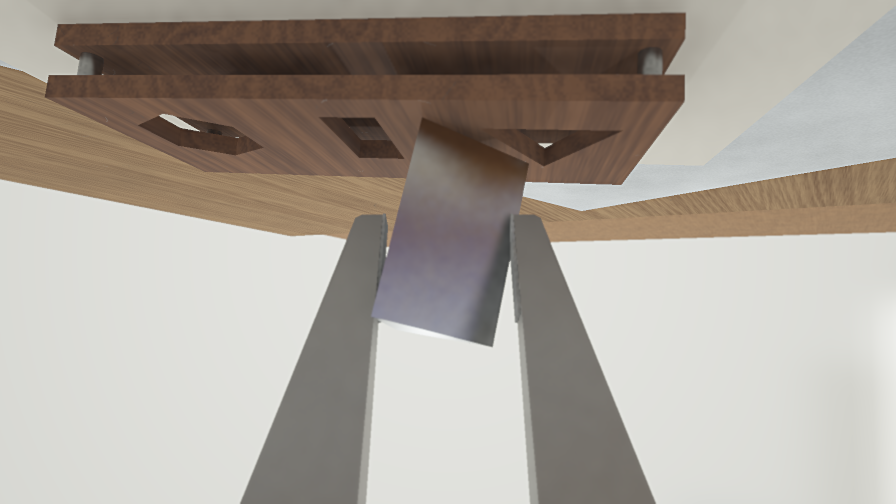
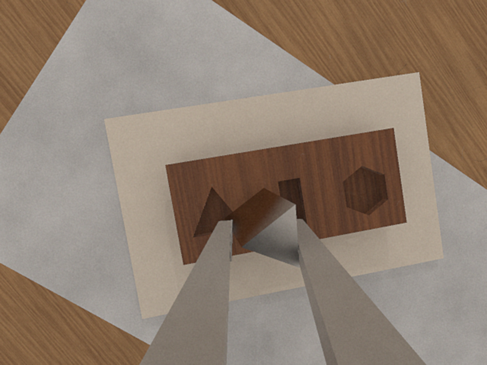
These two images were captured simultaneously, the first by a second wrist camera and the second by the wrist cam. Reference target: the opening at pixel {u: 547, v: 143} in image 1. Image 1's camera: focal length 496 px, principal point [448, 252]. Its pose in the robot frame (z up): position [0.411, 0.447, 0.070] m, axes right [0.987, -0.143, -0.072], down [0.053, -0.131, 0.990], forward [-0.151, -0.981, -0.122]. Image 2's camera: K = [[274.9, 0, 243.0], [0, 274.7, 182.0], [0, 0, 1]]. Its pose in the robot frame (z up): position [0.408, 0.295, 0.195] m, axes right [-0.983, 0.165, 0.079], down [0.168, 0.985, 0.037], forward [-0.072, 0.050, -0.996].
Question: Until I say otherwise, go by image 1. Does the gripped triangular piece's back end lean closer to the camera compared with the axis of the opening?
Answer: Yes
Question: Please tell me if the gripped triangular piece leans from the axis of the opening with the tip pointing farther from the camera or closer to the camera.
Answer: Farther
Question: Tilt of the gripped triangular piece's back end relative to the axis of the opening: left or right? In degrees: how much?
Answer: 8° left
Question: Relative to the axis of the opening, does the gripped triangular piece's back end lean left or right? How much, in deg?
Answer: 8° left
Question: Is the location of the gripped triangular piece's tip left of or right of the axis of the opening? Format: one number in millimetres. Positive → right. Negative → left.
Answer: -21.7
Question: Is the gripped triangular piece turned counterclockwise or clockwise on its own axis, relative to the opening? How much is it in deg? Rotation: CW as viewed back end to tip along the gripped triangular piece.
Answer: 33° clockwise
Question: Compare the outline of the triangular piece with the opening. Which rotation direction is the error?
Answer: Clockwise
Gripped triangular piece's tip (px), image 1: [462, 152]
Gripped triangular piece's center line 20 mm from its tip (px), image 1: [445, 224]
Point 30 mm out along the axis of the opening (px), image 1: [541, 259]
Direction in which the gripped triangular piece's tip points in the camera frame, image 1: [0.22, -0.95, 0.22]
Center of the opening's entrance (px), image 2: [217, 217]
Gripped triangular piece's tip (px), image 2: [252, 213]
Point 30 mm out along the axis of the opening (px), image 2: [216, 226]
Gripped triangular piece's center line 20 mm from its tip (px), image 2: [261, 223]
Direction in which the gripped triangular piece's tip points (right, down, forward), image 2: [-0.23, -0.14, 0.96]
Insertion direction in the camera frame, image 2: [-0.08, -0.04, 1.00]
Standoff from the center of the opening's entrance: 3.1 mm
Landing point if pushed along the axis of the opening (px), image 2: [251, 213]
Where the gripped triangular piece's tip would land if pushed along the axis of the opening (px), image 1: [462, 140]
